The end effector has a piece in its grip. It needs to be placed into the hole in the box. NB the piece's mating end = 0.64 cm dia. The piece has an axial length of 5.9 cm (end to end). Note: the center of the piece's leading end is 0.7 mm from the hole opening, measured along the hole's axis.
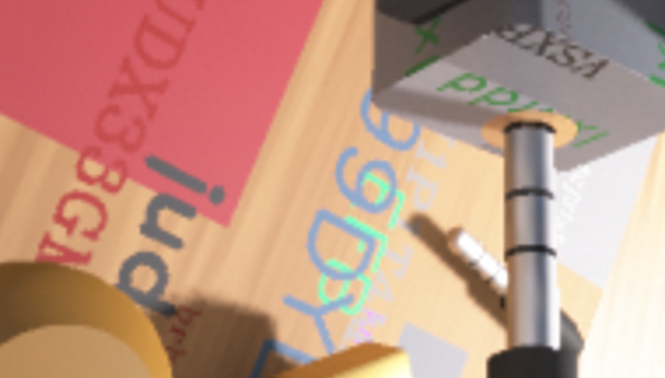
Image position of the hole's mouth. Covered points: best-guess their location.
(529,131)

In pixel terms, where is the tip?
(527,132)

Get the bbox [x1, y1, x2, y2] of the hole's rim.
[502, 119, 555, 142]

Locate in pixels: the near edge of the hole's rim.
(528,119)

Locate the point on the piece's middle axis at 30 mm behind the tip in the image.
(532,359)

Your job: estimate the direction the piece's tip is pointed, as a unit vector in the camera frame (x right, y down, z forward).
[-0.04, -0.94, 0.35]

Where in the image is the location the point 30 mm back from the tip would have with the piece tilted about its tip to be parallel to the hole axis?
(532,359)

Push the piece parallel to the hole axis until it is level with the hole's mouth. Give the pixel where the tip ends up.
(527,127)

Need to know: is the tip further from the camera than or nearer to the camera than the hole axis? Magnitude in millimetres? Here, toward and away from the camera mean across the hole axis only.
Nearer, 1.3 mm

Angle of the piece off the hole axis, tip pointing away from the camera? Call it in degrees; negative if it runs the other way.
0

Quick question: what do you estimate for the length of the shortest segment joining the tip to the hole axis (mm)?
1.3 mm
